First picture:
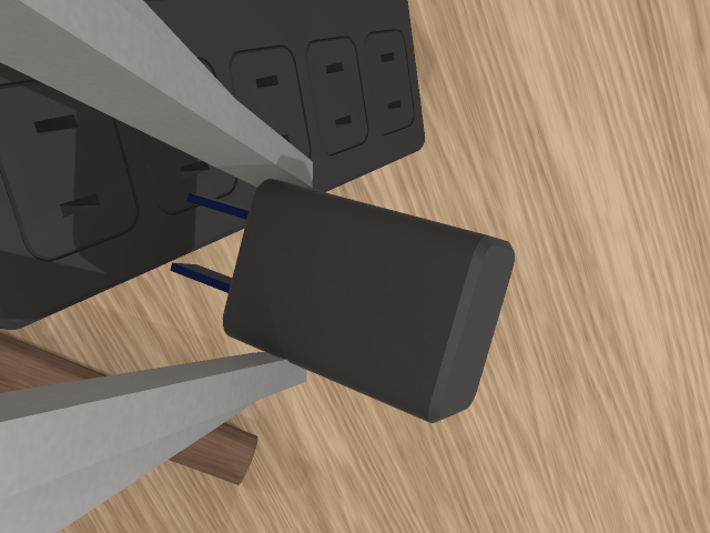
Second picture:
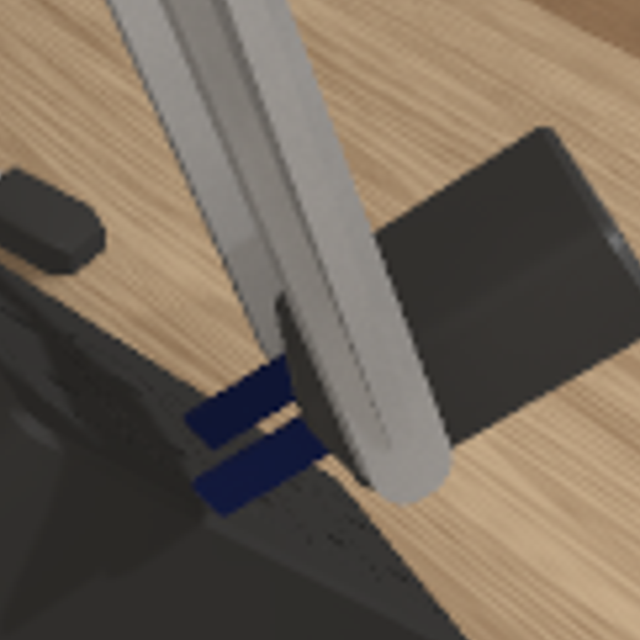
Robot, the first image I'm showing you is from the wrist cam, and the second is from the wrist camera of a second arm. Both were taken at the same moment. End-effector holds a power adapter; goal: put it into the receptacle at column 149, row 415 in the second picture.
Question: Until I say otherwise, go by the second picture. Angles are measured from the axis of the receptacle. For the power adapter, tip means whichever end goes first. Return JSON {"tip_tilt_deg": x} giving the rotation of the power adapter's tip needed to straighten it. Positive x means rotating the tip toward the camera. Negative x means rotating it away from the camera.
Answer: {"tip_tilt_deg": 8}

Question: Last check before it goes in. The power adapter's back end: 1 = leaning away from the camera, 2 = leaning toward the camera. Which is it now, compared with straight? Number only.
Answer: 2

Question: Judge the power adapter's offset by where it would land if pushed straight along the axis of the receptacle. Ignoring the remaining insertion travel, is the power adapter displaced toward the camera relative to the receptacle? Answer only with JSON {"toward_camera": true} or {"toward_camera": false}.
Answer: {"toward_camera": true}

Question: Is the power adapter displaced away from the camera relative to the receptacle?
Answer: No

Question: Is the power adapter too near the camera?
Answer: Yes

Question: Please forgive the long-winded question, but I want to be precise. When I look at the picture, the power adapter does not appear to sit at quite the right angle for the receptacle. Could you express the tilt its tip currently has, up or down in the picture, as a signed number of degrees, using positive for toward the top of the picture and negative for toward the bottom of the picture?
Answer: +11°

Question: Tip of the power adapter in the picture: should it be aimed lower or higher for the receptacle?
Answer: lower

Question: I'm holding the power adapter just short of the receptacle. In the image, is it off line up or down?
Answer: down

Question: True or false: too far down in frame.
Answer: True

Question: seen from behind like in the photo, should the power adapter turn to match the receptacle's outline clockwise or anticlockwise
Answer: anticlockwise

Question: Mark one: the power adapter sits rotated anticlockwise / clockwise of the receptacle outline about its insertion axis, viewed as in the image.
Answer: clockwise

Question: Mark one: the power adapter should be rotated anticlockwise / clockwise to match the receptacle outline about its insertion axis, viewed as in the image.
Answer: anticlockwise
